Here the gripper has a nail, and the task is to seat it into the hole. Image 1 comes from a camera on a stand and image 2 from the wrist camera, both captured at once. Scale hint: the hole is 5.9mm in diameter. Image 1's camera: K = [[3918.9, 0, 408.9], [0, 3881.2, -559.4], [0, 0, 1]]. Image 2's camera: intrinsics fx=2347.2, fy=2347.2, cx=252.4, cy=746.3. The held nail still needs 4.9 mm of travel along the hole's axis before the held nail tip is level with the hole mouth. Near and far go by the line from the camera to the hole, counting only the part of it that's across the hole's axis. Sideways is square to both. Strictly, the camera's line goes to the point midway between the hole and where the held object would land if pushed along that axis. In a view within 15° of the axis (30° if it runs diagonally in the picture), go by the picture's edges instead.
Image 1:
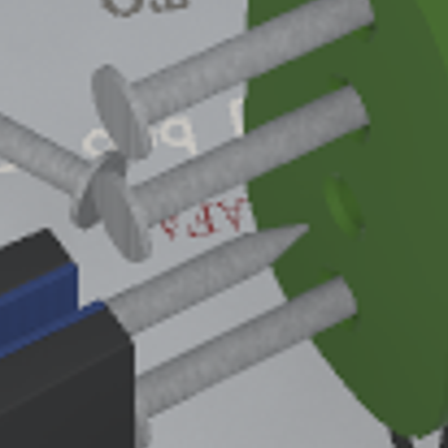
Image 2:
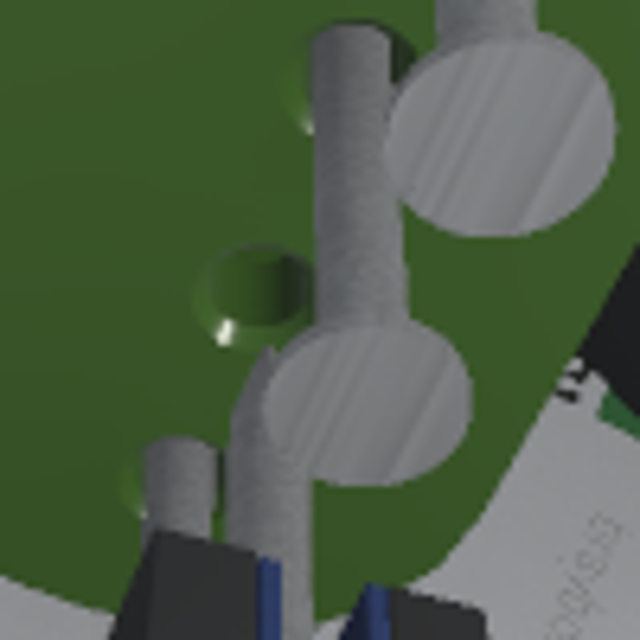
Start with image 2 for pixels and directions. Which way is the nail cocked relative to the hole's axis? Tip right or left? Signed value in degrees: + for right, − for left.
0
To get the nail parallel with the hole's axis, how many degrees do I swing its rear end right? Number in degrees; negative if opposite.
0
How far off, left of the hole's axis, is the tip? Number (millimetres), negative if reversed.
-1
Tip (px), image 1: (306, 226)
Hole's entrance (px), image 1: (343, 206)
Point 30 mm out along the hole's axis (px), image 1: (94, 328)
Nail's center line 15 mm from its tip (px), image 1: (182, 287)
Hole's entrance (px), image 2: (258, 298)
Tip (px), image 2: (268, 349)
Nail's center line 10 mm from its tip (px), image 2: (268, 465)
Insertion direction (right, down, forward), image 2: [0.00, -0.75, 0.66]
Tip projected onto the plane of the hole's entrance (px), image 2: (267, 296)
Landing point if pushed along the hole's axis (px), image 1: (346, 207)
